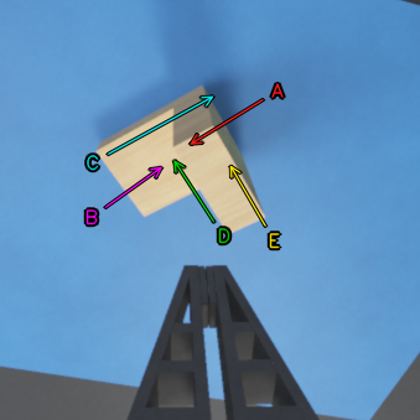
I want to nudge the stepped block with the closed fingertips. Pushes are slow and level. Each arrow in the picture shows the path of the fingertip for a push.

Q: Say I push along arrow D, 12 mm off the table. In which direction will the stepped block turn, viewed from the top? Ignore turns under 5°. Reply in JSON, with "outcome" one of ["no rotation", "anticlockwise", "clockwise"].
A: {"outcome": "clockwise"}
